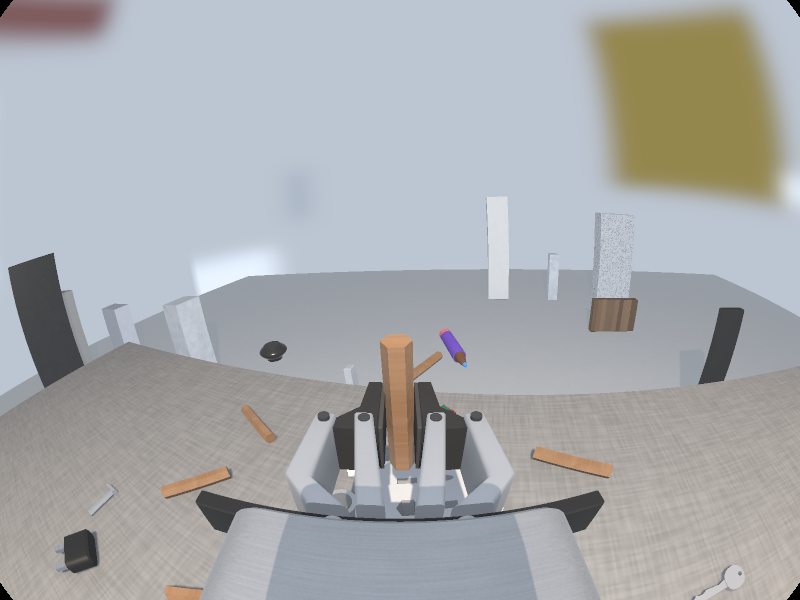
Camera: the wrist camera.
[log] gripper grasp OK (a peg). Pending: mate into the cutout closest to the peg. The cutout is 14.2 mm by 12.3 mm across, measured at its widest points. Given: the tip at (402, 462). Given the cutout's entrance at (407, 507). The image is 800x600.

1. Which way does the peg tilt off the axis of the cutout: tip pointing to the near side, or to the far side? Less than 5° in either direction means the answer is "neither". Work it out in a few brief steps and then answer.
If it were straight, the peg would be seen about 42° from end-on
It's seen about 40° from end-on
Its upper end leans 42 - 40 = 2° to the near side, so its tip points to the far side
Answer: neither

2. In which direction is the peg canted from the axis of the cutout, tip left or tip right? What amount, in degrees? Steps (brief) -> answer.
Tip at (402, 462)
50 mm back along its center line: (398, 386)
If it were straight, that would be at (394, 383)
The difference has a component of 4.0 px right
At about 2.37 px/mm, that's 4.0 / 2.37 = 1.7 mm
Its upper end leans asin(1.7 / 50) = 2° that way, so its tip points left
Answer: 2° left
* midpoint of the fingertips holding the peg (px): (400, 402)
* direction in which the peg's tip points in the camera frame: [0.04, 0.94, 0.34]
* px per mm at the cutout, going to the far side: 1.3
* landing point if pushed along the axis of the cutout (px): (407, 507)
